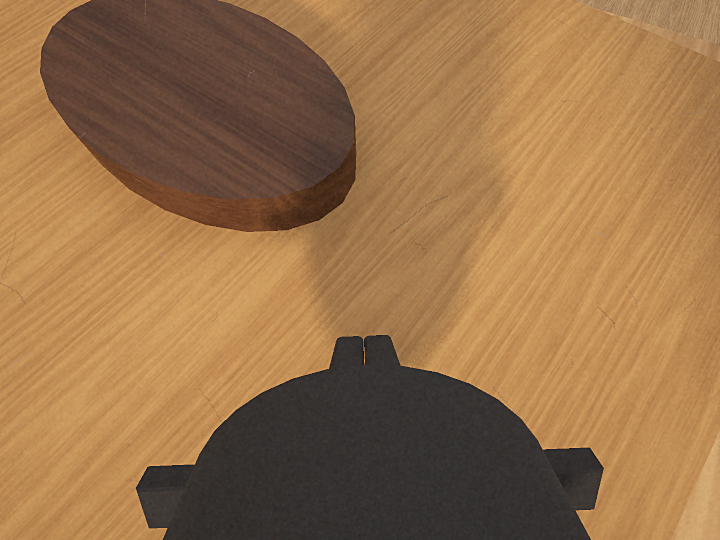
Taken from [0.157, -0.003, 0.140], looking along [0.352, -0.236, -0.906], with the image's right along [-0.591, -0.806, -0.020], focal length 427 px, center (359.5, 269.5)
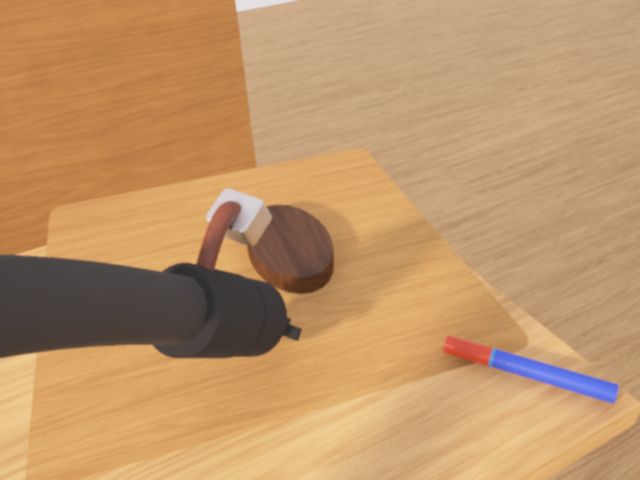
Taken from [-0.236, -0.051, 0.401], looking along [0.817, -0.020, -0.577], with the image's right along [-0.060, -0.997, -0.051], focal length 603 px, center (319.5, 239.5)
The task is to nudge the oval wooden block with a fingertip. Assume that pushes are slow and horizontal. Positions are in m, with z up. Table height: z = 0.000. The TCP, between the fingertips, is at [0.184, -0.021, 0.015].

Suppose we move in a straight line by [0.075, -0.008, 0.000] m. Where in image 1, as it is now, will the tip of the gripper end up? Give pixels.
[258, 175]

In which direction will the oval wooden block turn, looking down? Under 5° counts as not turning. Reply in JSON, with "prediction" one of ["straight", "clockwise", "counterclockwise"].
{"prediction": "straight"}
